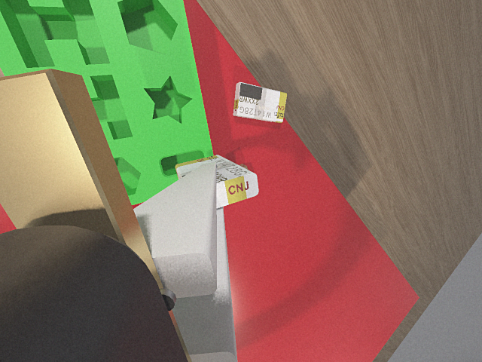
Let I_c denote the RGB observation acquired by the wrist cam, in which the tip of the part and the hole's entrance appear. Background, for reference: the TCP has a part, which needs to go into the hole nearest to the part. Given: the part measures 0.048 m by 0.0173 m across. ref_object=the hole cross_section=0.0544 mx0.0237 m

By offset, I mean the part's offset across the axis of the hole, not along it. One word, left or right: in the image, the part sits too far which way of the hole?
right
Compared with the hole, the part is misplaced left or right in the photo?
Right
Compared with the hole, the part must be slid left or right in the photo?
Left
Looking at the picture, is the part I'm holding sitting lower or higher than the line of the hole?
higher
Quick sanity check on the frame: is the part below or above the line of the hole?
Above
